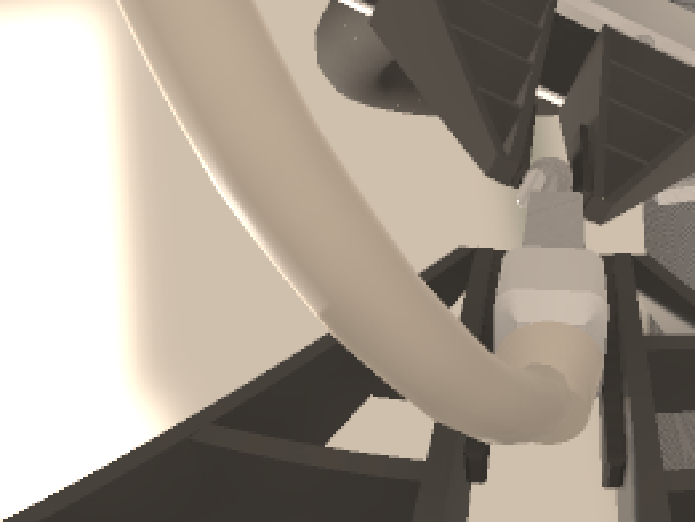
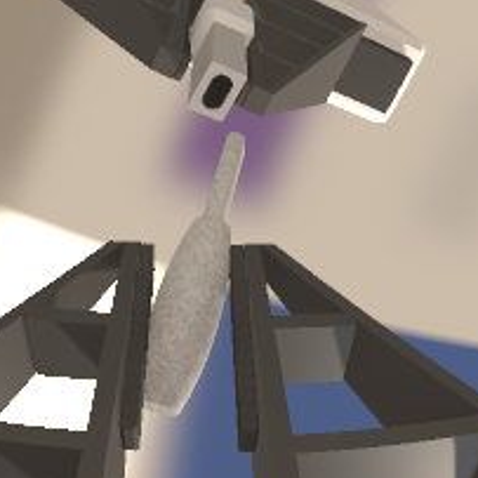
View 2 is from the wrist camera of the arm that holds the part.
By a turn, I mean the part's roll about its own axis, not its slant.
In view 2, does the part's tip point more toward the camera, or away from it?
away
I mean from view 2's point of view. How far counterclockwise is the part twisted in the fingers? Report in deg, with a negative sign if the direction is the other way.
3
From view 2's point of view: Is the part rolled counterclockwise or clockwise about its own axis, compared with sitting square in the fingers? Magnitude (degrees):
counterclockwise, 3°
